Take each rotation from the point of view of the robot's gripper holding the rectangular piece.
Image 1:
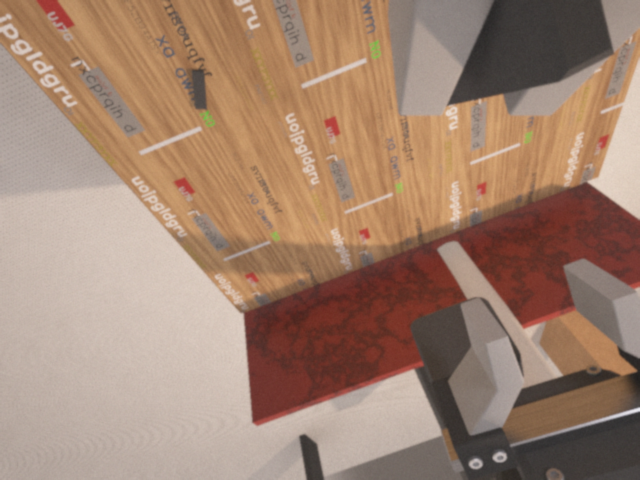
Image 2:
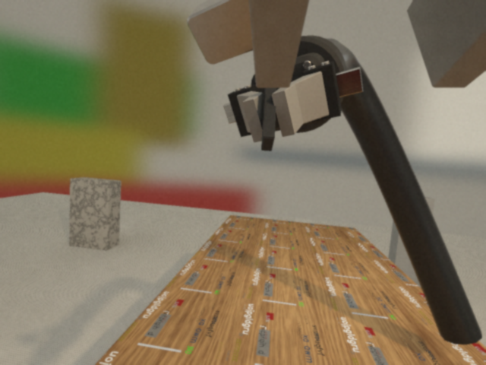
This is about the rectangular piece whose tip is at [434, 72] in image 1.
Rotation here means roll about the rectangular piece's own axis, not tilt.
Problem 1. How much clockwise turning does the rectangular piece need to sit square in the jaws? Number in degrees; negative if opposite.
27

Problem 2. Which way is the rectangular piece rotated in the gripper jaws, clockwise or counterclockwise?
Counterclockwise
